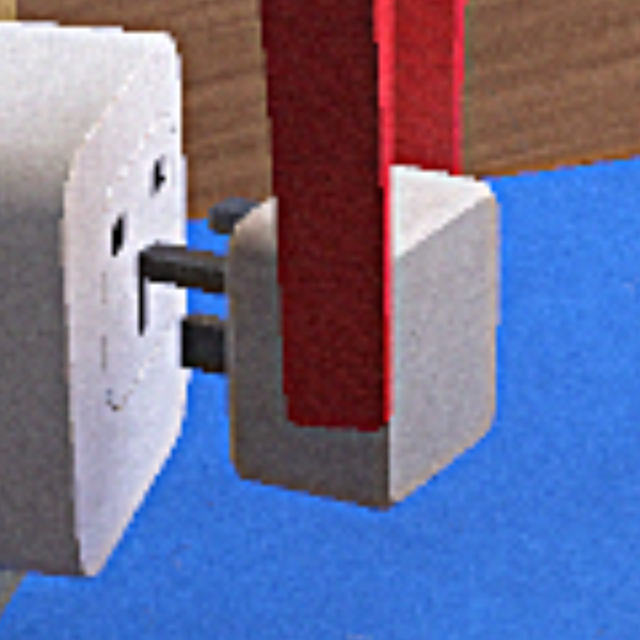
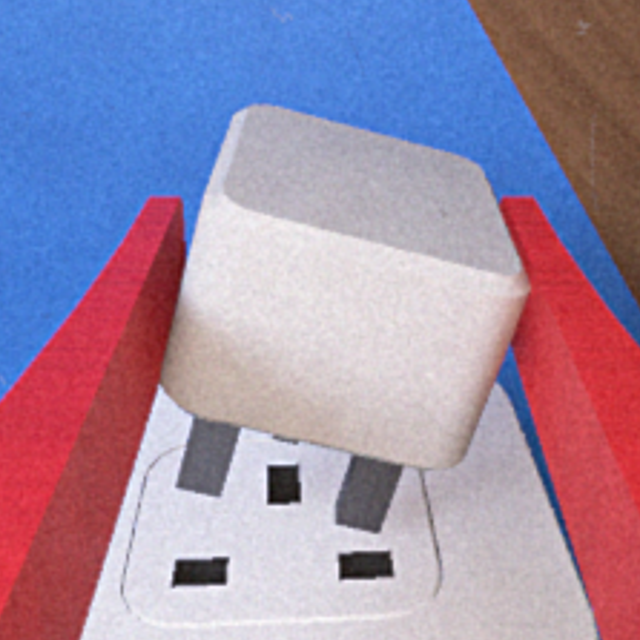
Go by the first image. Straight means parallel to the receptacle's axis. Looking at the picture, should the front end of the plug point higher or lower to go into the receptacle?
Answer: lower
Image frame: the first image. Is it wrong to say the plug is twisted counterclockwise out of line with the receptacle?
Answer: Yes
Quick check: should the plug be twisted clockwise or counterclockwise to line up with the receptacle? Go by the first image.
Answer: counterclockwise
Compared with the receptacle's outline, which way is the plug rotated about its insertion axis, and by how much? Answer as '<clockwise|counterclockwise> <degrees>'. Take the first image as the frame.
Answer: clockwise 3
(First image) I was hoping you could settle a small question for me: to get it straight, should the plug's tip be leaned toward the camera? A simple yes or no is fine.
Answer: Yes
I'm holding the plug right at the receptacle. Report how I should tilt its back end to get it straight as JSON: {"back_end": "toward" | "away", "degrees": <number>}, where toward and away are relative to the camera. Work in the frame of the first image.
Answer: {"back_end": "away", "degrees": 15}
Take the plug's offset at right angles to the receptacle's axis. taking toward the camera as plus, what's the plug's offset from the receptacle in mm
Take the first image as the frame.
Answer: -2.2 mm
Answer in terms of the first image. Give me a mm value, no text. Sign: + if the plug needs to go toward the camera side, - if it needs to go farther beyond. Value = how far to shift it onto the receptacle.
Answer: 2.2
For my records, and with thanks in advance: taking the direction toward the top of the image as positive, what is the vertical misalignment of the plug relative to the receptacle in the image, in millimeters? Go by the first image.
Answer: -4.4 mm
